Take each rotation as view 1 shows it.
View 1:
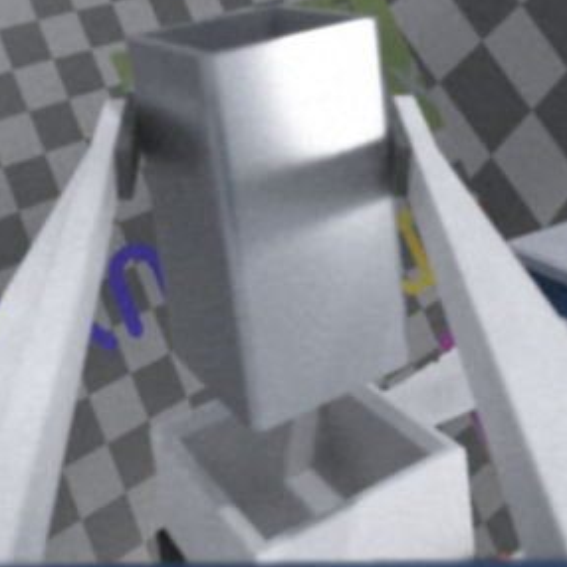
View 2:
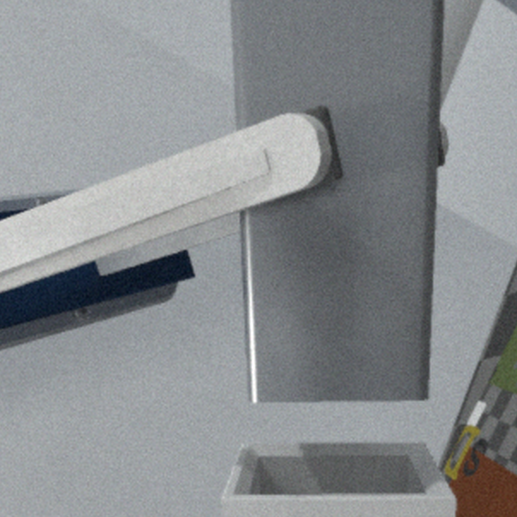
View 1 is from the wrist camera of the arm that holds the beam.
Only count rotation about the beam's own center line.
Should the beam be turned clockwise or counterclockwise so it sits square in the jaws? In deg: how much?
Clockwise, 28°
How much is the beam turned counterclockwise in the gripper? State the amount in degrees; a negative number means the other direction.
28
